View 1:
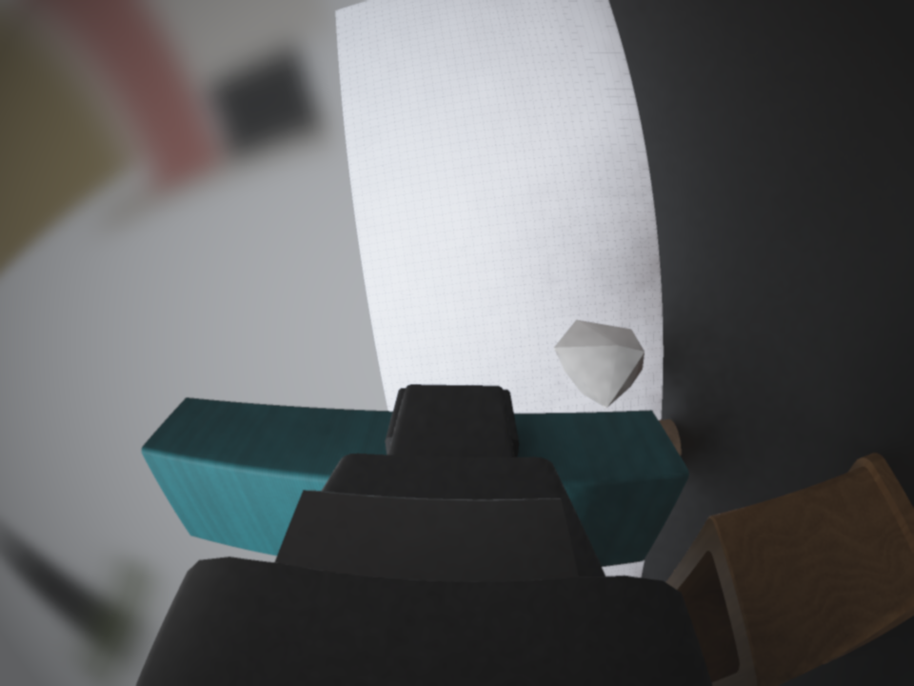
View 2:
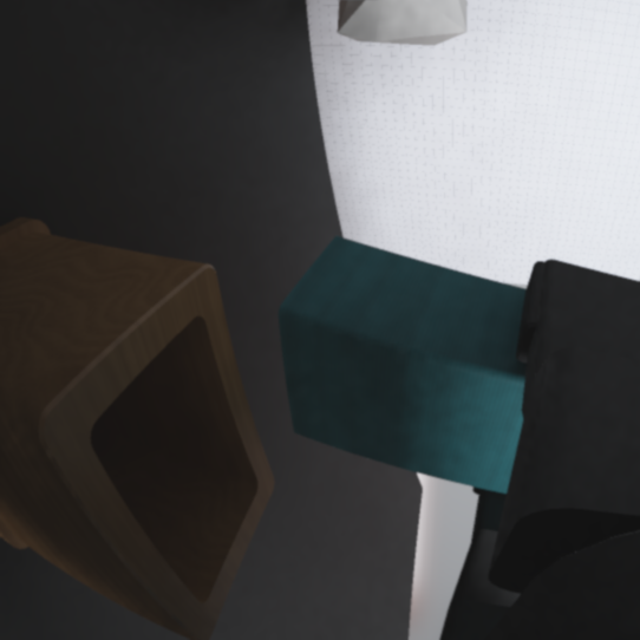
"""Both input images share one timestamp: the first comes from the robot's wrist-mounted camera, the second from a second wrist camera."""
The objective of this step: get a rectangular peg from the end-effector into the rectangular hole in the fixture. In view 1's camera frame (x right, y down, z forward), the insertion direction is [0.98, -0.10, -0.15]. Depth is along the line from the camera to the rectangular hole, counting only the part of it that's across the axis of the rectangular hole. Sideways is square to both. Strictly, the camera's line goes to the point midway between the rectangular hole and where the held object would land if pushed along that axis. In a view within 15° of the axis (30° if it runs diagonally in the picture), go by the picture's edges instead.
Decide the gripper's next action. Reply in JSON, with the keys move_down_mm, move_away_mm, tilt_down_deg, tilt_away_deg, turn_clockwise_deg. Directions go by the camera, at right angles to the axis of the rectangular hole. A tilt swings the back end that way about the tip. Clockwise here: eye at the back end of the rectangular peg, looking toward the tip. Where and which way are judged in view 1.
{"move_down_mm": 36.1, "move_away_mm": -11.6, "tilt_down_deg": 1, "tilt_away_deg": 10, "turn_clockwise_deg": 8}
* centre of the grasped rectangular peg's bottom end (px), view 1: [648, 488]
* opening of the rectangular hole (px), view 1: [695, 631]
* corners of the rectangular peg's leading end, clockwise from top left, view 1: [650, 407], [690, 473], [641, 563], [618, 498]
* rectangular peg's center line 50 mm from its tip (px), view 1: [446, 497]
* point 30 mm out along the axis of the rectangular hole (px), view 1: [554, 655]
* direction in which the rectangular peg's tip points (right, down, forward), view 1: [1.00, 0.01, -0.01]
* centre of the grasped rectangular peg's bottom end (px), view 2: [312, 337]
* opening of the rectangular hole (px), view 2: [193, 469]
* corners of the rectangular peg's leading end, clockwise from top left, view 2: [338, 232], [336, 356], [294, 435], [277, 308]
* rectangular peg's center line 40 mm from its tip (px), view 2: [517, 396]
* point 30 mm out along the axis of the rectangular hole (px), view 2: [408, 520]
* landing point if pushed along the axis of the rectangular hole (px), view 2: [295, 335]
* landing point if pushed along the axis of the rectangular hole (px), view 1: [661, 486]
